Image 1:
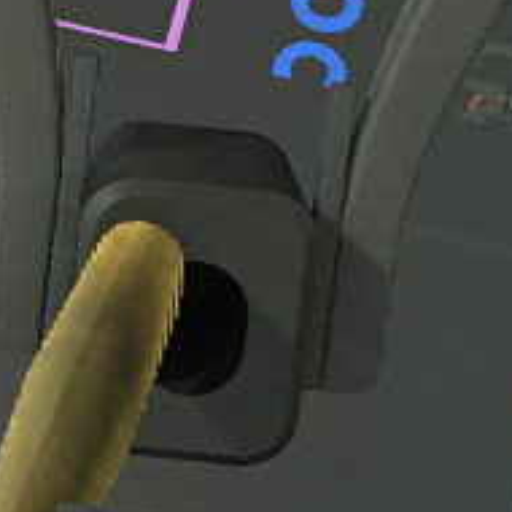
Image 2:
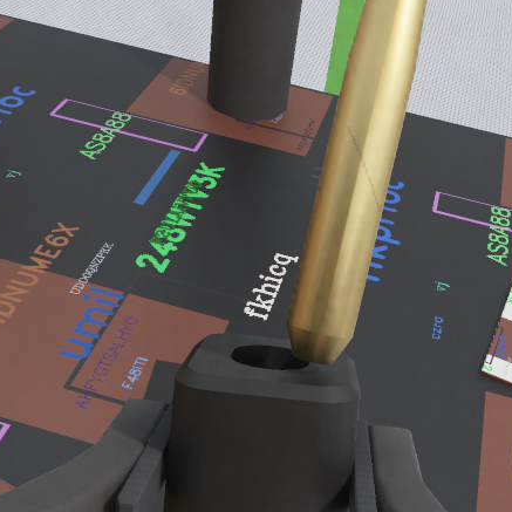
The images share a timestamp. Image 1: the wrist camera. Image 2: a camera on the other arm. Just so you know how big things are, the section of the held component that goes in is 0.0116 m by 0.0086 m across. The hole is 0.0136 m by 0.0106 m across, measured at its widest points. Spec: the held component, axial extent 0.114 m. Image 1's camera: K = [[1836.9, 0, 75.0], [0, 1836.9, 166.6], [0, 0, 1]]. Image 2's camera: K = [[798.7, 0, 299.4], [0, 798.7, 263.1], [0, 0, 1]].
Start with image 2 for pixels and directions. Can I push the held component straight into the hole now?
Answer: Not yet. Swing the held component's rear end 7 degrees left and 5 degrees towards the camera, pivoting on its leading end. Move the held component 5.5 mm left and 6.0 mm away from the camera. Then guide it straight in.

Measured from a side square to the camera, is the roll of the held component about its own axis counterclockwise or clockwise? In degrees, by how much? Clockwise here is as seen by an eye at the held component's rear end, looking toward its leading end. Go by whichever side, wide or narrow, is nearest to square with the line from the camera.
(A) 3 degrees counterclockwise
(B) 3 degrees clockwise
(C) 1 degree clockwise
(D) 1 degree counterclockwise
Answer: A

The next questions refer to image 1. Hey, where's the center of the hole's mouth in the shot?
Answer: (192, 329)

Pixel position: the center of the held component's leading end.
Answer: (142, 267)

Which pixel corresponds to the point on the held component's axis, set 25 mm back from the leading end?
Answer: (102, 359)

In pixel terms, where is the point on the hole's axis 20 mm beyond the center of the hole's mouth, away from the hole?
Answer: (198, 391)

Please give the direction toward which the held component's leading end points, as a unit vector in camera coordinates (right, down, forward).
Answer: [0.17, -0.25, 0.95]

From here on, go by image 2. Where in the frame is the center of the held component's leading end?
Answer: (312, 358)

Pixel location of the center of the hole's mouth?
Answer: (270, 356)

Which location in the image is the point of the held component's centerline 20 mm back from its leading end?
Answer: (347, 206)

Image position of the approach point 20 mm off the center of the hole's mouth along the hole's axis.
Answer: (285, 210)

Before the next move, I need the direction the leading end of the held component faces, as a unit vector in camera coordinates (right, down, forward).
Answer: [-0.23, 0.97, 0.03]

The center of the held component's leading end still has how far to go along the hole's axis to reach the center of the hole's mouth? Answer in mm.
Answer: 1.8 mm

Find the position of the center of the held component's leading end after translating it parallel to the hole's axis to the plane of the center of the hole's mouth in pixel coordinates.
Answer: (310, 372)

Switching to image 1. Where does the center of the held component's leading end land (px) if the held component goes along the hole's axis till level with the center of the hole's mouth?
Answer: (142, 263)

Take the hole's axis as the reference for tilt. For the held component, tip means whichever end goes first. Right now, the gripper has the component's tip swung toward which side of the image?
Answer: Right

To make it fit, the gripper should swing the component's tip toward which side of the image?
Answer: Left
